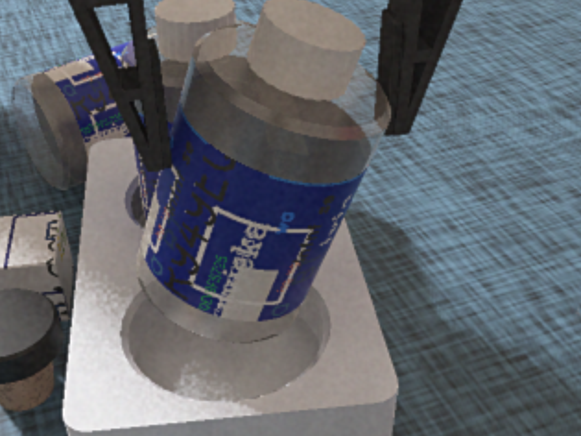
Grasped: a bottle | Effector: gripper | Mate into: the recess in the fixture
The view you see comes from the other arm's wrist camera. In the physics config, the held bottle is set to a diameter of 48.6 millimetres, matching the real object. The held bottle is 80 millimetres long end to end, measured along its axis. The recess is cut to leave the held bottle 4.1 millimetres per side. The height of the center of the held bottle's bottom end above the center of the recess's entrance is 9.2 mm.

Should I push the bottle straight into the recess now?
No. Tilt the bottle's upper end 19 degrees to the left and 2 degrees further from the camera, pivoting on its bottom. Shift the bottle 6.4 mm nearer to the camera. Then slide it straight in.
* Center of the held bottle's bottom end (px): [217, 284]
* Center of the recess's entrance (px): [225, 322]
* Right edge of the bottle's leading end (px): [290, 297]
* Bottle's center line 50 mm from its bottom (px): [272, 138]
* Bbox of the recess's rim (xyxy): [127, 261, 323, 396]
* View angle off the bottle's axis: 50 degrees
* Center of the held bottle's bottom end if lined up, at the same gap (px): [223, 299]
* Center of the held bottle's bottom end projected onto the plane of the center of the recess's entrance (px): [219, 308]
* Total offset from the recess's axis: 6.5 mm
